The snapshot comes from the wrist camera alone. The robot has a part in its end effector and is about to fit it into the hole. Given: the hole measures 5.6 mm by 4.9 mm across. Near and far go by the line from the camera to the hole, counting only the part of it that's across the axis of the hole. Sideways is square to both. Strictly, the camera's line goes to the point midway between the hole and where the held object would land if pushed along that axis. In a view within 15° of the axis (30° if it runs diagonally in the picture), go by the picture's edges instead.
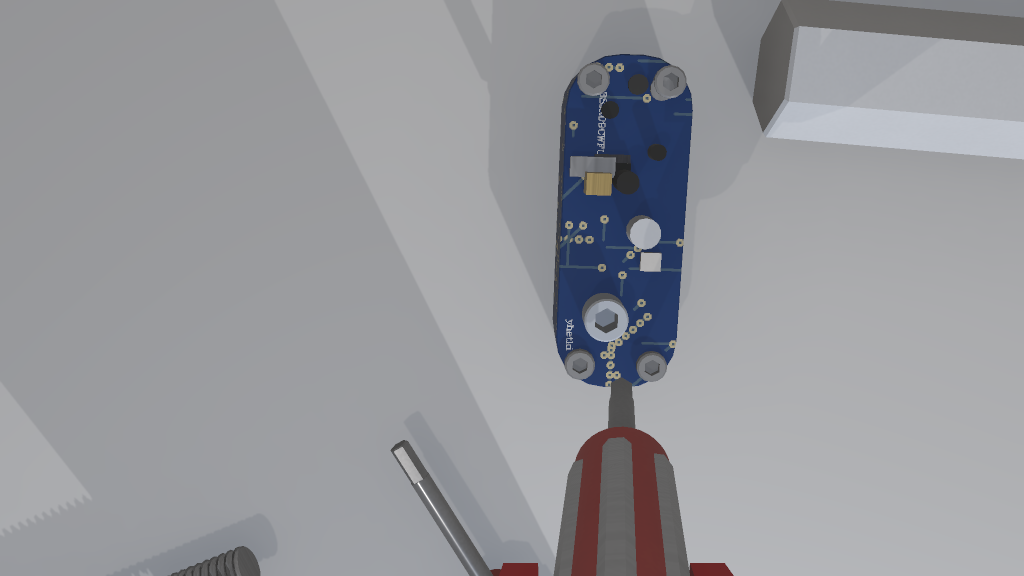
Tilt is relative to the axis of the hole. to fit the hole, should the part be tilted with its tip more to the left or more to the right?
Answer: left

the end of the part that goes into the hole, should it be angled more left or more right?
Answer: left

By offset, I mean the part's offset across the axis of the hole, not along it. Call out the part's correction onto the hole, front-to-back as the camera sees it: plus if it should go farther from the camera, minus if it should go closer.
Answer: -13 mm

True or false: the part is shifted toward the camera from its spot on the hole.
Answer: False
